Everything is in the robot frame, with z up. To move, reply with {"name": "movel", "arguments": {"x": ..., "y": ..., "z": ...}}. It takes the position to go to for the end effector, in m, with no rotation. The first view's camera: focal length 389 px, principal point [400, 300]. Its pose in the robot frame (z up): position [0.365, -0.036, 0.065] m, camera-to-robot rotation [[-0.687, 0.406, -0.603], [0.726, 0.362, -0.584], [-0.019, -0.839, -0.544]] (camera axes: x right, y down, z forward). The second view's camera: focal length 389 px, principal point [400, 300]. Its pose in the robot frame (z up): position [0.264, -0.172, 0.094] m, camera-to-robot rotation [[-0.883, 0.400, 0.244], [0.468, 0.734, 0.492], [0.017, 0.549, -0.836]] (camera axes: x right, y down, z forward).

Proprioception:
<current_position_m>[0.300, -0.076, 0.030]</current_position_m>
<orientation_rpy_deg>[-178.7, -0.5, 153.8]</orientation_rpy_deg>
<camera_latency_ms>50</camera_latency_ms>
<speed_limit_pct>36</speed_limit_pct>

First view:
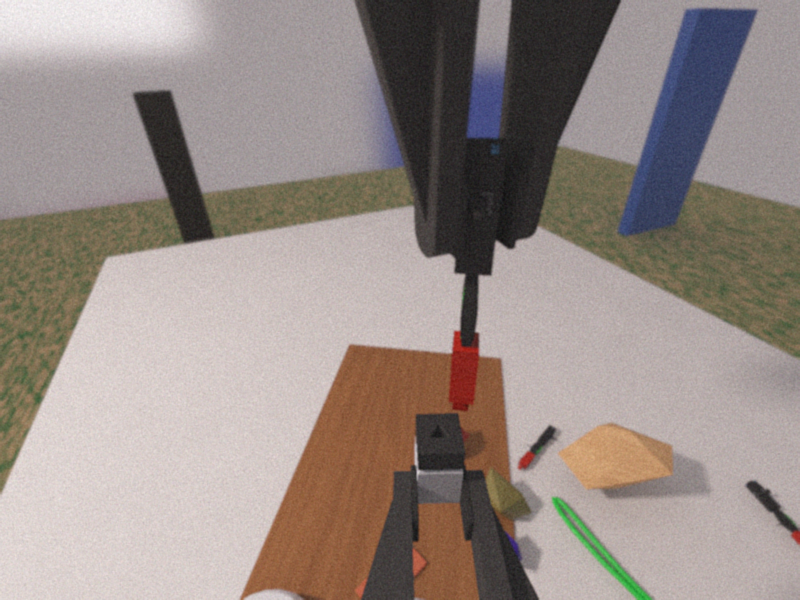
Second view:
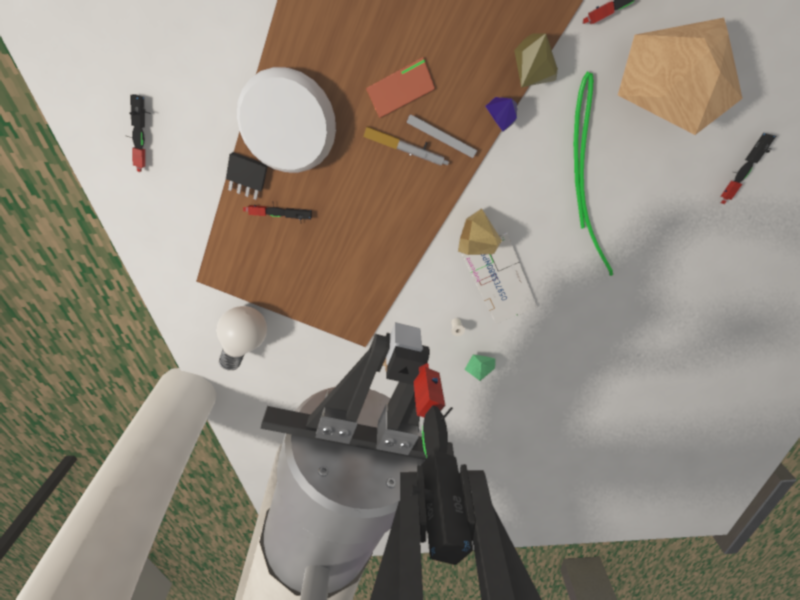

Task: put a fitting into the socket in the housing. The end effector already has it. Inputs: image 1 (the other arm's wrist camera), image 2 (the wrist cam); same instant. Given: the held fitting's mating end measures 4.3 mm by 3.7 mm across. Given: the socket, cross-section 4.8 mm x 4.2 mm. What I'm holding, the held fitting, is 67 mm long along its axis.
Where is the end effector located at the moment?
[0.300, -0.076, 0.030]
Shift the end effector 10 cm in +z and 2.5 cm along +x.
{"name": "movel", "arguments": {"x": 0.325, "y": -0.076, "z": 0.130}}
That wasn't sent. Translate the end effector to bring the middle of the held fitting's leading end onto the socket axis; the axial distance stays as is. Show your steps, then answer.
Now at [0.300, -0.076, 0.030]
Move by [0.009, 0.000, 0.000]
x: 0.300 + 0.009 = 0.309
y: -0.076 + 0.000 = -0.076
z: 0.030 + 0.000 = 0.030
Answer: {"name": "movel", "arguments": {"x": 0.309, "y": -0.076, "z": 0.030}}
